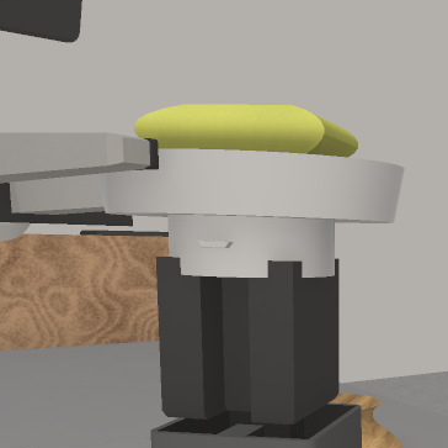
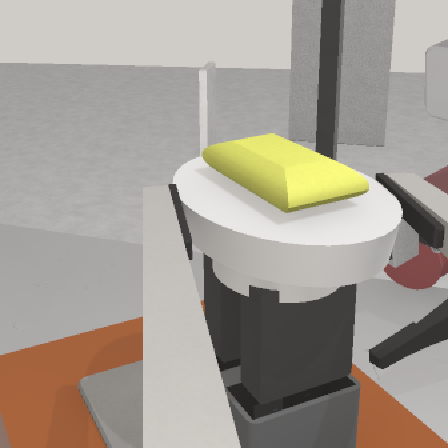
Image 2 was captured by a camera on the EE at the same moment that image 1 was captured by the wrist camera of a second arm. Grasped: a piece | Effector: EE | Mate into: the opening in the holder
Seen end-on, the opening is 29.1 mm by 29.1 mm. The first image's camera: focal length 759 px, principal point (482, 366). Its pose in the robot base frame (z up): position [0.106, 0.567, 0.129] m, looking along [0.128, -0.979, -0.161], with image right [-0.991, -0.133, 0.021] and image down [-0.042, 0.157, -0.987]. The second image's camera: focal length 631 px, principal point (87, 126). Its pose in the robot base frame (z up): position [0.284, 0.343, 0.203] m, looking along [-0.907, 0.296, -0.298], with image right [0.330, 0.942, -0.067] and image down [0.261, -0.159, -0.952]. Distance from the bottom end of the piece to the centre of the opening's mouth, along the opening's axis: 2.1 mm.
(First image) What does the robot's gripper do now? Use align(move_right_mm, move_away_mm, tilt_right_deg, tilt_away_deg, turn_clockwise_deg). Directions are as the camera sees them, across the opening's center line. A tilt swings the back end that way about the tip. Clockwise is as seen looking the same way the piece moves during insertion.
align(1.3, 0.0, 0, 0, 0)
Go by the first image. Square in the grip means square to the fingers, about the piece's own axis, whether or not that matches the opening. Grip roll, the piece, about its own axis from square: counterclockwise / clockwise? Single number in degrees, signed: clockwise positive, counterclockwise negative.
-21
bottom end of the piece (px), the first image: (257, 407)
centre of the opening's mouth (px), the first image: (264, 417)
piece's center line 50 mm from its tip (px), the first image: (252, 147)
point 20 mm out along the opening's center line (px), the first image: (261, 317)
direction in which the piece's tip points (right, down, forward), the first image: [-0.03, 0.99, 0.16]
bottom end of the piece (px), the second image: (274, 359)
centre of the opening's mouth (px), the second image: (269, 364)
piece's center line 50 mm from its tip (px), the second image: (277, 177)
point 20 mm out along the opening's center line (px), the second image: (271, 296)
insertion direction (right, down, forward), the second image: [0.07, 0.95, 0.30]
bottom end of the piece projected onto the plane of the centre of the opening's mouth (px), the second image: (274, 367)
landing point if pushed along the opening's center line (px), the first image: (257, 417)
